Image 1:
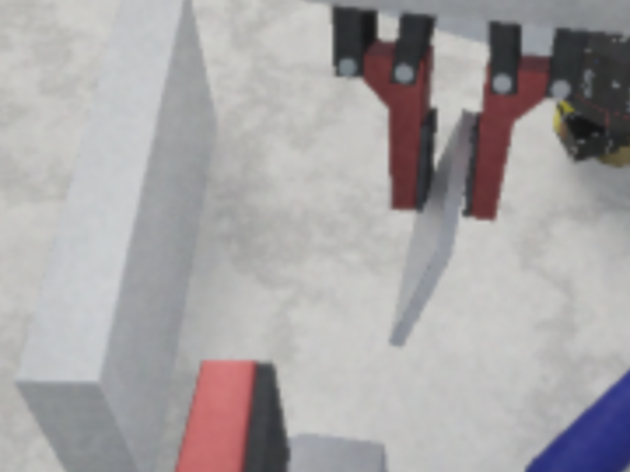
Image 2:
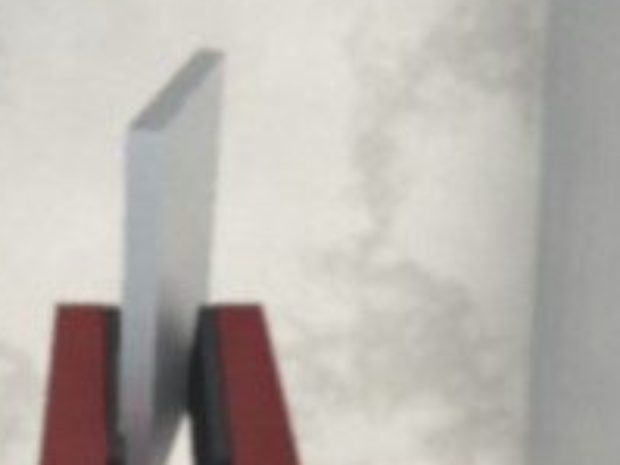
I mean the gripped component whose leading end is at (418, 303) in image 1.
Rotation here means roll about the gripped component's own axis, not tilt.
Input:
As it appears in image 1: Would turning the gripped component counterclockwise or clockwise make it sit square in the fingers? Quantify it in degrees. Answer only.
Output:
Counterclockwise, 17.2°
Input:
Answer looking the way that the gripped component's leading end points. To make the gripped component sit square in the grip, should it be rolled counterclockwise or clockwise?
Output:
Clockwise
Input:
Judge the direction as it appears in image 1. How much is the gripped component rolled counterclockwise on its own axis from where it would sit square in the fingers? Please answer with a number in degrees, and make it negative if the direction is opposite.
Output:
-17.2
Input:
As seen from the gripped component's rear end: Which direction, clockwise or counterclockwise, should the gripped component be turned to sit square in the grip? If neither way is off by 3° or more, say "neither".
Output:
Clockwise
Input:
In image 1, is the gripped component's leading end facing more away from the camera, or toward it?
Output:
Toward
